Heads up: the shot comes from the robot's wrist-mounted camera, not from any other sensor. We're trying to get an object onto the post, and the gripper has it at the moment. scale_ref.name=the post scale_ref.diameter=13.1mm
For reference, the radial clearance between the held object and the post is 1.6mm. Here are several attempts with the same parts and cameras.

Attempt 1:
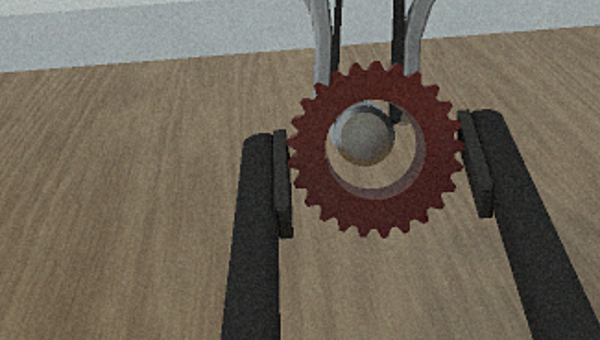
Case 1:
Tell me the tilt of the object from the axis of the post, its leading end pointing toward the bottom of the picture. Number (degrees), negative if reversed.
0
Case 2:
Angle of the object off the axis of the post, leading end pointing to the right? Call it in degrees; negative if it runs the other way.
0
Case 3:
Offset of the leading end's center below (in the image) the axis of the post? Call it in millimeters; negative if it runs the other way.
0
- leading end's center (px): [370, 143]
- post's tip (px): [364, 136]
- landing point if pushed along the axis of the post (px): [364, 136]

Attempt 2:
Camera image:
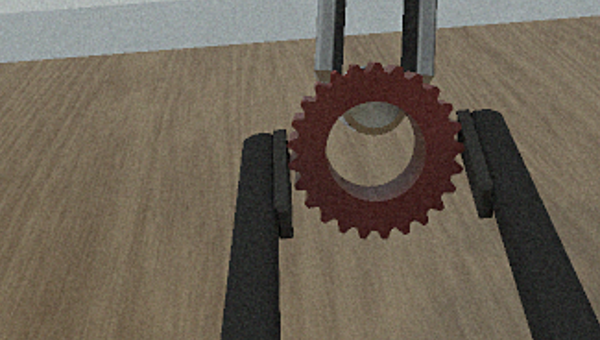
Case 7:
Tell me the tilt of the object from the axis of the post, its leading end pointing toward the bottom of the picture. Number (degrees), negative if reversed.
-3
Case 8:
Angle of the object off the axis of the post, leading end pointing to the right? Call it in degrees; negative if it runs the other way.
-1
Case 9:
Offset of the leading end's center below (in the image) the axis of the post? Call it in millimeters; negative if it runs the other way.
7
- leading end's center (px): [369, 141]
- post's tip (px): [374, 100]
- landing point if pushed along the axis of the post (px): [368, 140]

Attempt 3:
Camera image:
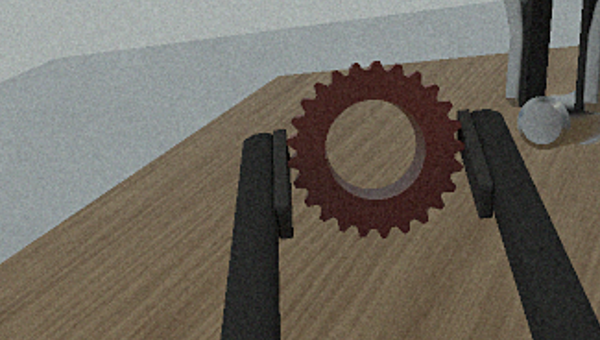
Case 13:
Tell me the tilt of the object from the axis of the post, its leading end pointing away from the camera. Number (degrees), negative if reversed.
31
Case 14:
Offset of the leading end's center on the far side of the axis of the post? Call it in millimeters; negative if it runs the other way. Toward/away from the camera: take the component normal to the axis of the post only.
8
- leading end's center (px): [370, 143]
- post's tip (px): [541, 123]
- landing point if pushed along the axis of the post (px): [509, 125]

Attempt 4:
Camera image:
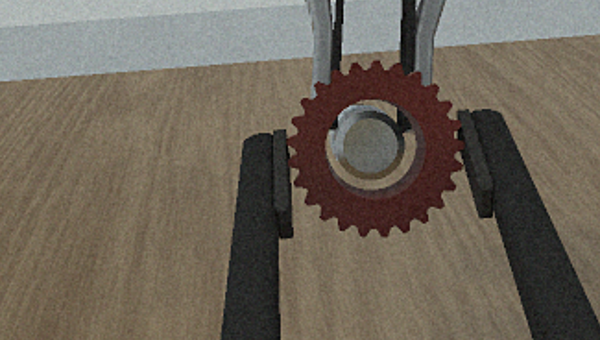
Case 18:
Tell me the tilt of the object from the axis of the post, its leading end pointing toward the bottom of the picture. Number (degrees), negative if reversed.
0
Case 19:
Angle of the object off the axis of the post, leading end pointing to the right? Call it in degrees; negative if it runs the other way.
0
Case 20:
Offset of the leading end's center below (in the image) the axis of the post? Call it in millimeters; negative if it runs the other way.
0
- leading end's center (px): [370, 144]
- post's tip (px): [370, 145]
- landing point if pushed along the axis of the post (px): [369, 143]

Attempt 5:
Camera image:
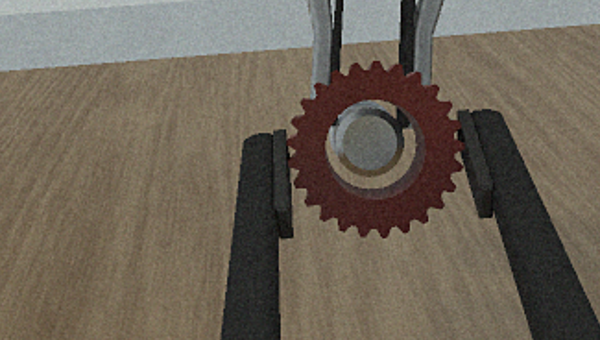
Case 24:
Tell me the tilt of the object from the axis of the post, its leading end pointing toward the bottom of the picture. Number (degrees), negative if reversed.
0
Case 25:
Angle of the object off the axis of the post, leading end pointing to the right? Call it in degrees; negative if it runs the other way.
0
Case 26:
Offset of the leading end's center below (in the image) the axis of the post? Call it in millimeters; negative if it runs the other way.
0
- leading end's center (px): [370, 143]
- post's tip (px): [369, 142]
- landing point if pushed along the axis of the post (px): [369, 142]

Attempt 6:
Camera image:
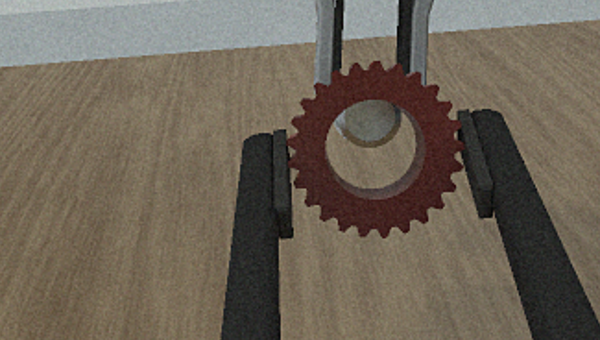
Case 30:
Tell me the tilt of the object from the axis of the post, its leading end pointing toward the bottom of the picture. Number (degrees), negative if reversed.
0
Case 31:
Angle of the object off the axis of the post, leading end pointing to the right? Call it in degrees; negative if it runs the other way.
0
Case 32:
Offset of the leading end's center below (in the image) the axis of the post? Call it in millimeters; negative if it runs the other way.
5
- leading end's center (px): [370, 143]
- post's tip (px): [369, 115]
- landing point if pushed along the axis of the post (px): [366, 139]

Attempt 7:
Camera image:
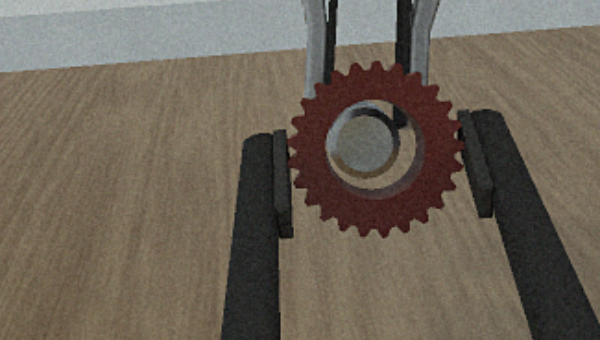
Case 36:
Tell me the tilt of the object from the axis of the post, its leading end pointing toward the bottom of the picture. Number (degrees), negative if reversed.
0
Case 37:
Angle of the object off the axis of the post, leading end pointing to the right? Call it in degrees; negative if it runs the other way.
0
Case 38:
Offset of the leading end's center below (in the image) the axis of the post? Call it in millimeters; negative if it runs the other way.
0
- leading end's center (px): [370, 144]
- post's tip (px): [364, 143]
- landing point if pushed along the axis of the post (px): [370, 144]

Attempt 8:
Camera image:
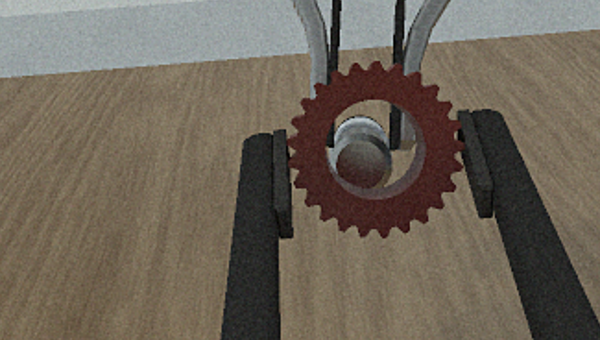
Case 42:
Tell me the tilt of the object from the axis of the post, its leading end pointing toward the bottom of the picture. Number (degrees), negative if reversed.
0
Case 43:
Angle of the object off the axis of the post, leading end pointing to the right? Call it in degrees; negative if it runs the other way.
-2
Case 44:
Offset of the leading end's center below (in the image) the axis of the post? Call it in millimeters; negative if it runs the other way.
-6
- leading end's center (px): [370, 143]
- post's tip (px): [360, 165]
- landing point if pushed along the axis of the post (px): [369, 137]
